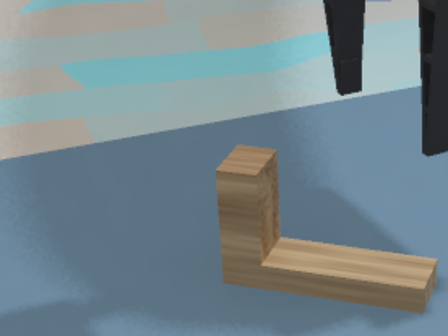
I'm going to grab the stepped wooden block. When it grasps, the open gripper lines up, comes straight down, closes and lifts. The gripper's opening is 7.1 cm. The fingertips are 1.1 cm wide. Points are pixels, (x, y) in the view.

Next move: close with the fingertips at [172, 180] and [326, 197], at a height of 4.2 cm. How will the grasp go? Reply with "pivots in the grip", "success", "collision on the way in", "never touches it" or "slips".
success
